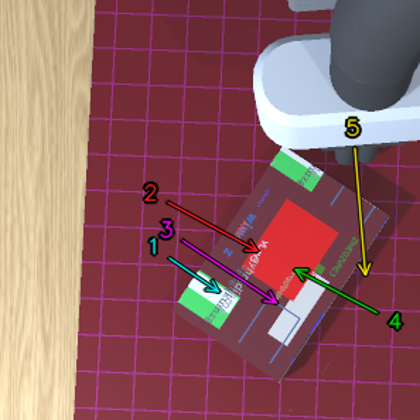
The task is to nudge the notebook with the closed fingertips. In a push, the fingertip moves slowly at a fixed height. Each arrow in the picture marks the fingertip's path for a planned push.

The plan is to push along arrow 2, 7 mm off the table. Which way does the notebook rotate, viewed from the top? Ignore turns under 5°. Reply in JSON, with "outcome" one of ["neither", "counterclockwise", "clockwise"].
{"outcome": "neither"}
